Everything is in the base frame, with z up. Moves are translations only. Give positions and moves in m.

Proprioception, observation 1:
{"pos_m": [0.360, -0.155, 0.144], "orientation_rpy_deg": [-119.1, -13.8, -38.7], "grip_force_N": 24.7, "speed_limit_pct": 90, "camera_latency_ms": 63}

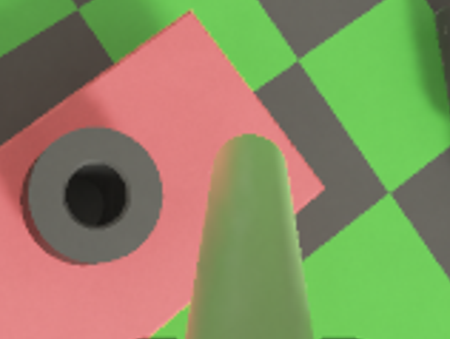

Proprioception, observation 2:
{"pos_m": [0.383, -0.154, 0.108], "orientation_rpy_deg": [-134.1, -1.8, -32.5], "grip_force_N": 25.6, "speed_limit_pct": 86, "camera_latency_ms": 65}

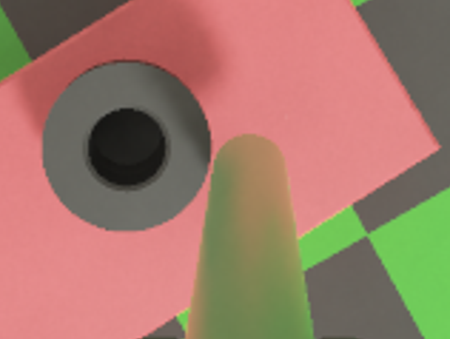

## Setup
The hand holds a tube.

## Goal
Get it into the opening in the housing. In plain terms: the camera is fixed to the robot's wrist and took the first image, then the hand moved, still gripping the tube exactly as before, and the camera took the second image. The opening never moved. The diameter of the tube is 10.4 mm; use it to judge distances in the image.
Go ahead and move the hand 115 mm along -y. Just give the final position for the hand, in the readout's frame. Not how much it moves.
[0.383, -0.269, 0.108]
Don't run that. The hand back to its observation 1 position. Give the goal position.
[0.360, -0.155, 0.144]
